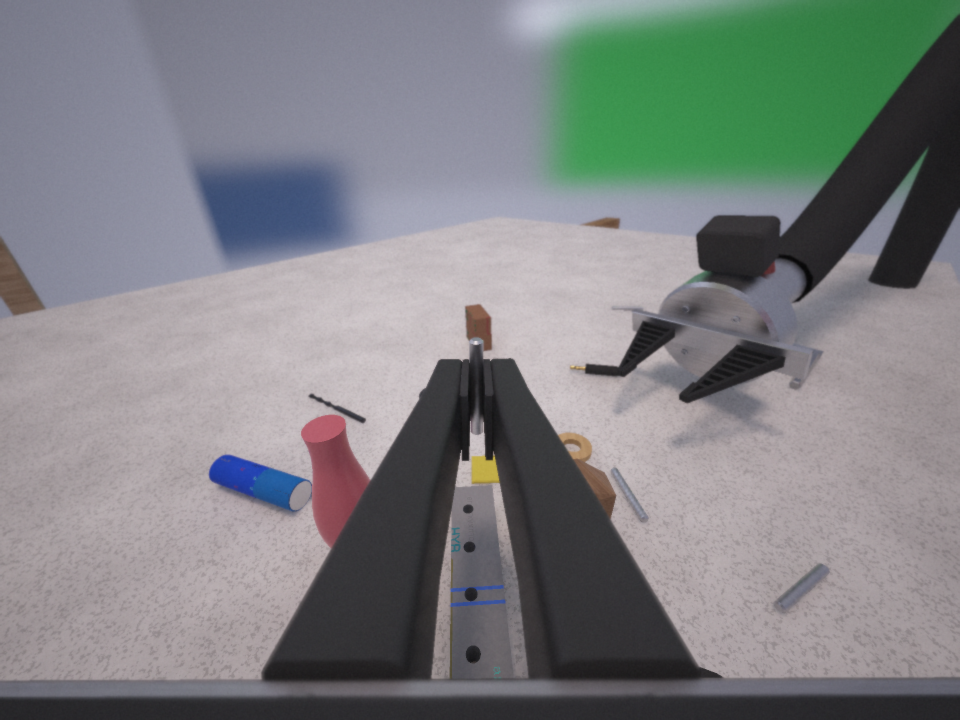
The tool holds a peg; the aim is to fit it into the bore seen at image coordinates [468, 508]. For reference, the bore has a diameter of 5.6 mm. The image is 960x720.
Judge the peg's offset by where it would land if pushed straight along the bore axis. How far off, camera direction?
24 mm too close to the camera.

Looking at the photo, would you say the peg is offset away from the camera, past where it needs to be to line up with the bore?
No

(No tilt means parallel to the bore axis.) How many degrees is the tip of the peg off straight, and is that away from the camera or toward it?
4°, toward the camera

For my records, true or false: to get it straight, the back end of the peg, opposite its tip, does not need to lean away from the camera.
True

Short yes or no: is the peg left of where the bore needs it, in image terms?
No

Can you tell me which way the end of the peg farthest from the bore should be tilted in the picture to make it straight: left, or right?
Left

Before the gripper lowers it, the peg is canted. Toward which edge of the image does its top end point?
Right
